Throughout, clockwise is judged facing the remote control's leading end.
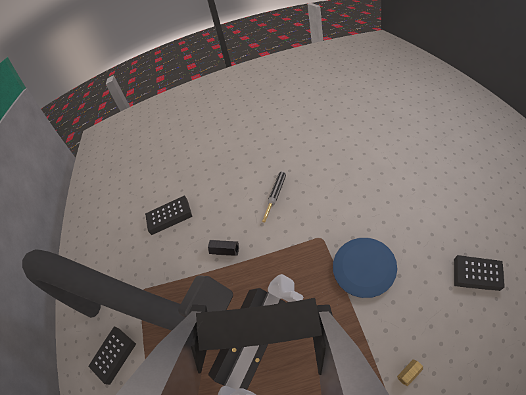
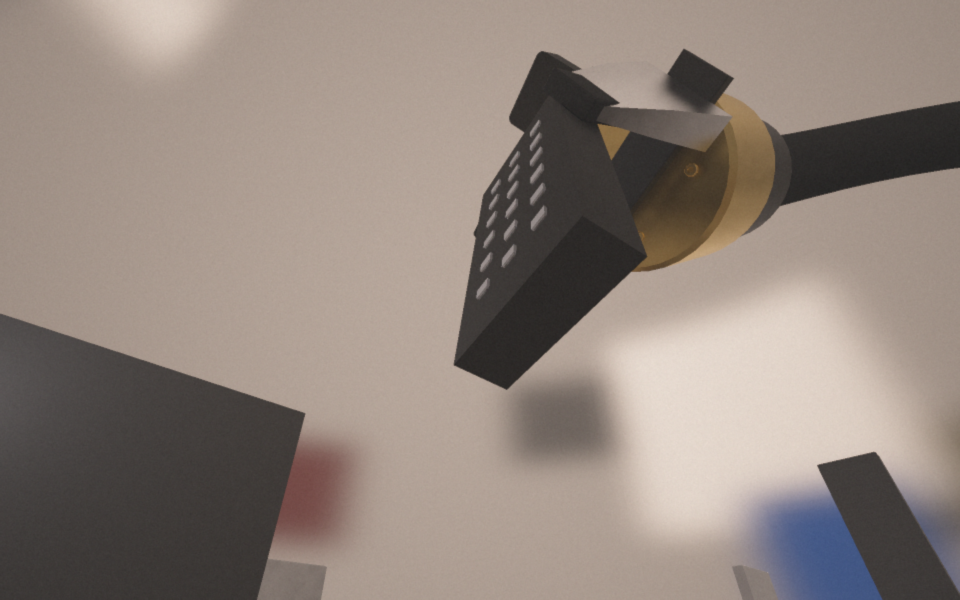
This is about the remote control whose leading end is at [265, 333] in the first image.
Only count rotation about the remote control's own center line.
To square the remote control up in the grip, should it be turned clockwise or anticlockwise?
Anticlockwise

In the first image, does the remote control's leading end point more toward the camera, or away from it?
Away
